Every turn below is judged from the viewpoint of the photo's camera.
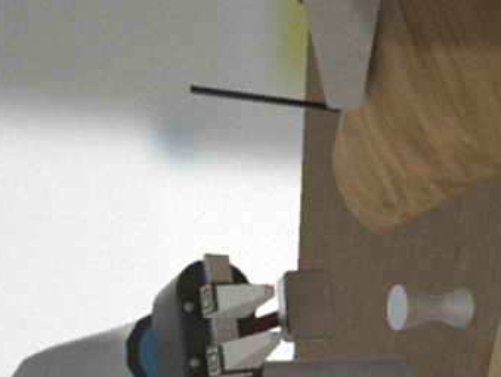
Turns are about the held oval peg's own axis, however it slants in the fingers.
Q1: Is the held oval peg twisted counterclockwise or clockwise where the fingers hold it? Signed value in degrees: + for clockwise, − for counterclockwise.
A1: -31
